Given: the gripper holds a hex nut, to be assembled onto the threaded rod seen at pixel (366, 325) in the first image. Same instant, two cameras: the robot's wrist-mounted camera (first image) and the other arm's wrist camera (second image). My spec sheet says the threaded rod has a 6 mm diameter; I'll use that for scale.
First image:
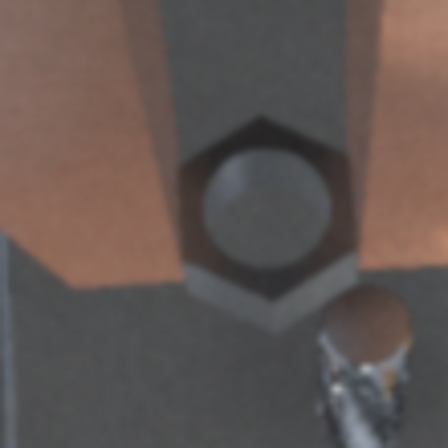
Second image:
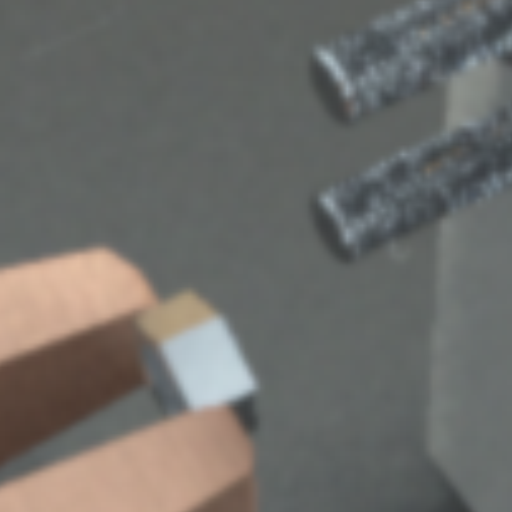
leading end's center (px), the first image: (269, 243)
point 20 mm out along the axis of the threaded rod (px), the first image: (373, 198)
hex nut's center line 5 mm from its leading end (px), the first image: (266, 208)
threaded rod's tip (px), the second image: (328, 229)
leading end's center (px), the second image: (227, 358)
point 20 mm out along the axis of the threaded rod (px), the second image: (91, 338)
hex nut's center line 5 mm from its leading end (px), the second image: (166, 387)
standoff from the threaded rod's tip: 11.9 mm
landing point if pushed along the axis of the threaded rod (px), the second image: (369, 291)
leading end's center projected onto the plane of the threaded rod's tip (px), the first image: (274, 315)

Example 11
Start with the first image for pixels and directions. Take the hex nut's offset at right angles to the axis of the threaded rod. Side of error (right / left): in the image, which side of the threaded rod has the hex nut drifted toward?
Left

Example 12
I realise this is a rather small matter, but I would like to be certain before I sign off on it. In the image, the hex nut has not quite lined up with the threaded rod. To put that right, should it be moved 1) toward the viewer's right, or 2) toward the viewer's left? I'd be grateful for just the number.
1

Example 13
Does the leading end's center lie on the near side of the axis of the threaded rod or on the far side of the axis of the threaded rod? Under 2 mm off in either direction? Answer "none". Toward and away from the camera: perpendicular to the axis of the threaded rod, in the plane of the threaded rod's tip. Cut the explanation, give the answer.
none

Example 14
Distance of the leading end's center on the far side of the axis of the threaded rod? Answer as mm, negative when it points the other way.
+0.7

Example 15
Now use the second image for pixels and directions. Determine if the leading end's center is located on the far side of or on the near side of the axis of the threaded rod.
near side

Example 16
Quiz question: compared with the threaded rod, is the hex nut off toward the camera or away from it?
Toward it
